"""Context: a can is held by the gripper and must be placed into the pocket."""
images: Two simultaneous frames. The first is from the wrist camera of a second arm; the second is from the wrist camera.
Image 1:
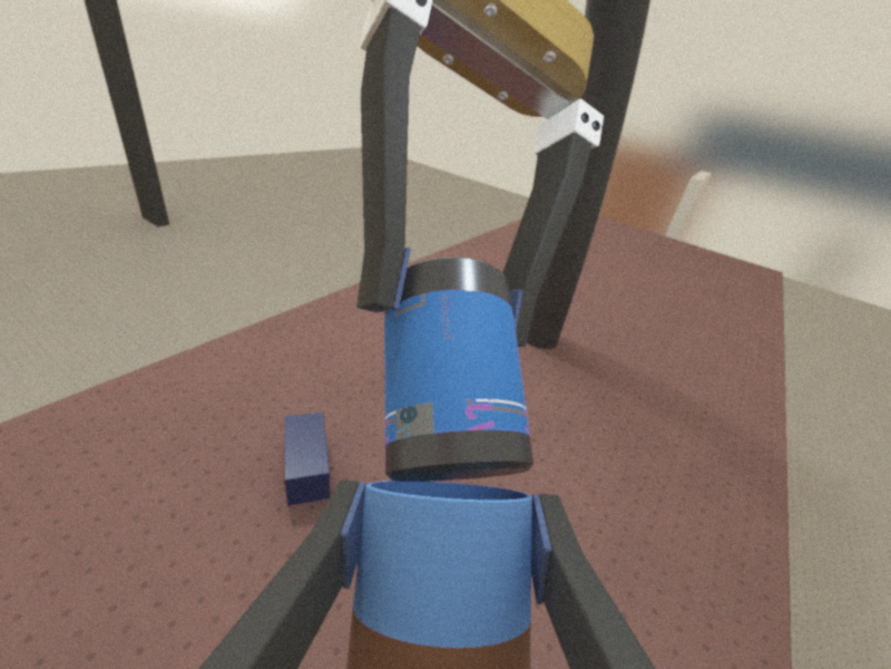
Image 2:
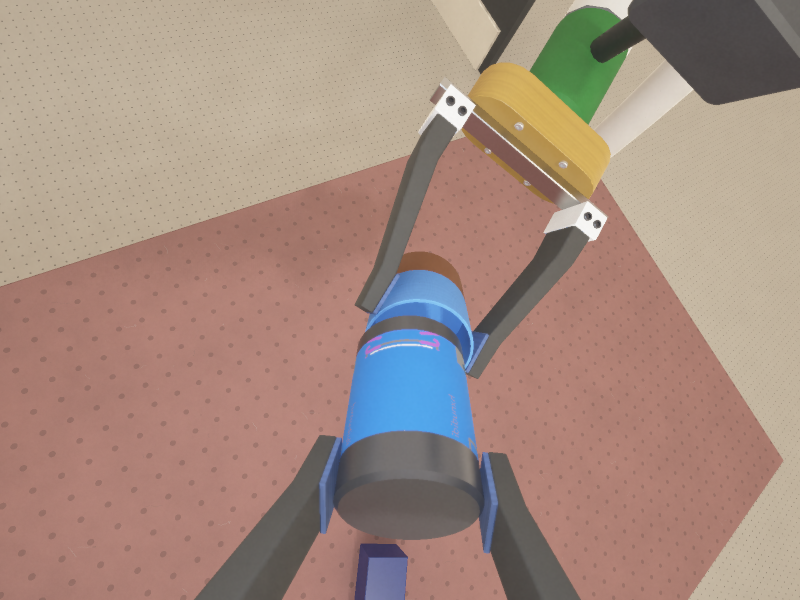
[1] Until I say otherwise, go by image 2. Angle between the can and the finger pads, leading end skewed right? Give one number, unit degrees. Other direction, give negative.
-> -4
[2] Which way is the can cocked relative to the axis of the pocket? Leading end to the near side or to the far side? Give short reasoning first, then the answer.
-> If it were straight, the can would be seen about 36° from end-on
It's seen about 46° from end-on
Its back end leans 46 - 36 = 10° to the far side, so its leading end points to the near side
Answer: near side
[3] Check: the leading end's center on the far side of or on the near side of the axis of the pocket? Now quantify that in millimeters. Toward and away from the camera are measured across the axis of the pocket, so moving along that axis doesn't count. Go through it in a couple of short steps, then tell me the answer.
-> Image 2: leading end at x=409, y=352, pocket at x=417, y=348
Image 1: leading end at x=459, y=475, pocket at x=448, y=489
Let g be the gap along the axis, d the offset away from image 2's camera, and s the offset to the right in image 2
s ≈ -4.3 mm
In image 2 it looks 2.2 mm out along the axis: 0.58 g + 0.82 d + 0.02 s = 2.2
In image 1 it looks 4.8 mm out along the axis: 1.0 g + 0.08 d - 0.05 s = 4.8
Solving: g = 4.6 mm, d = -0.5 mm
Answer: near side, 0.5 mm
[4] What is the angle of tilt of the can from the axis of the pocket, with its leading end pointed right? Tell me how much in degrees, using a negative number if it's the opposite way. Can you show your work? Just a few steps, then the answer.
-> Leading end at x=409, y=352
50 mm back along its center line: x=408, y=441
If it were straight, that would be at x=405, y=426
The difference has a component of 4.2 px right
At about 2.47 px/mm, that's 4.2 / 2.47 = 1.7 mm
Its back end leans asin(1.7 / 50) = 2° that way, so its leading end points left
Answer: -2
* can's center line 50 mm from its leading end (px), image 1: x=450, y=347
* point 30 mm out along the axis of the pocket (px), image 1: x=453, y=404
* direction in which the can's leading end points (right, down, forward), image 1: [0.06, 0.92, -0.39]
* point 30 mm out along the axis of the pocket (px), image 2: x=417, y=386
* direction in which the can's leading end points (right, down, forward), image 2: [0.02, -0.62, 0.78]
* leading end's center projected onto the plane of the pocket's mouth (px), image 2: x=409, y=347
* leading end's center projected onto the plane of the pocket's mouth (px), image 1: x=459, y=489
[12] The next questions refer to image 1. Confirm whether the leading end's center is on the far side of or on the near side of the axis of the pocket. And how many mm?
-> far side, 2.1 mm
